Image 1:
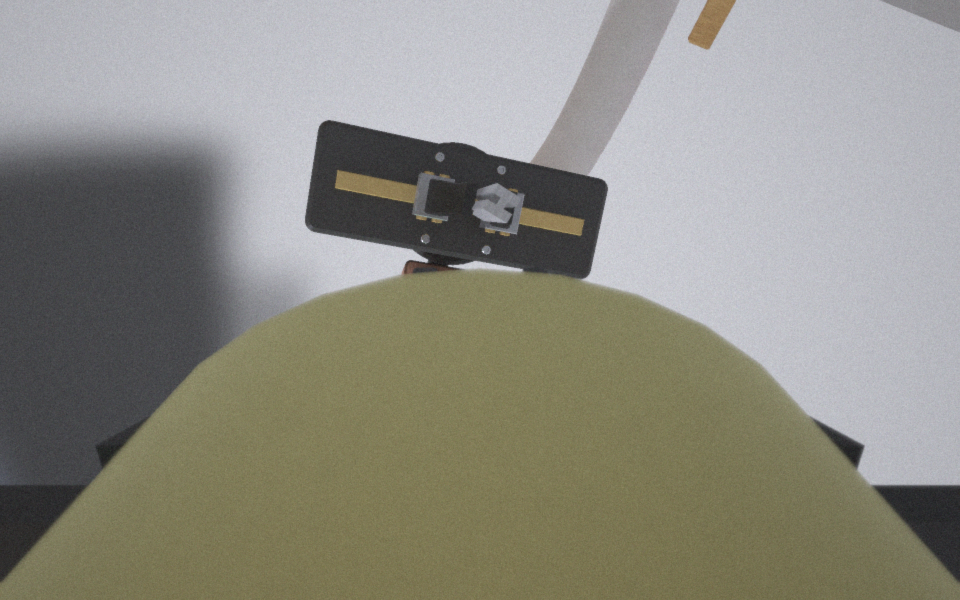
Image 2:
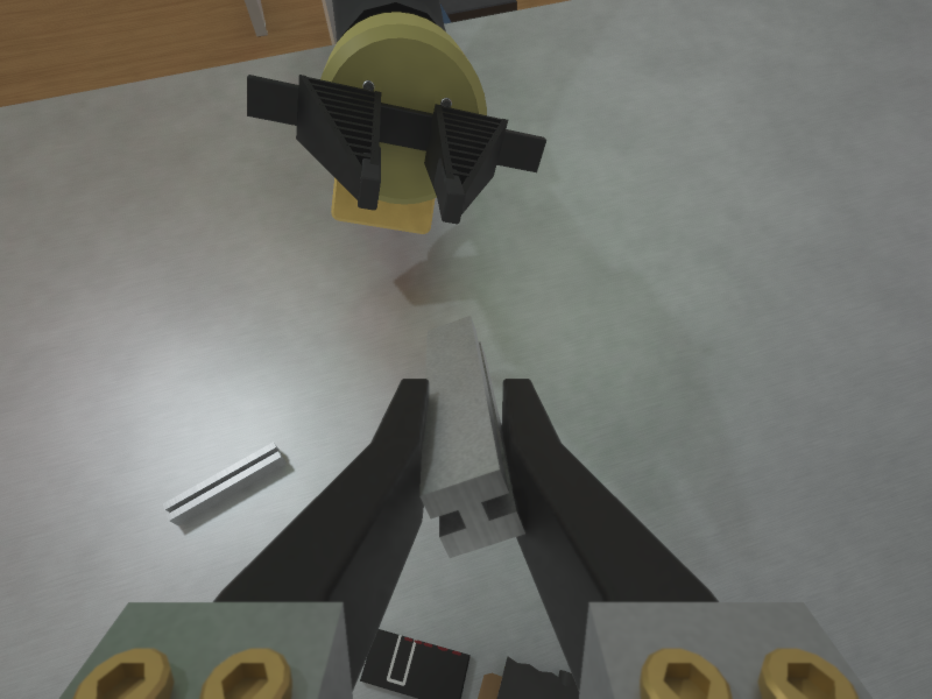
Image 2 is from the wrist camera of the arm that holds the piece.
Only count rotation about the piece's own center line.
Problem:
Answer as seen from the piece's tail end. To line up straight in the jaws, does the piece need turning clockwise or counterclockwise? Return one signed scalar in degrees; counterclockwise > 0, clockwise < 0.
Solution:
-20
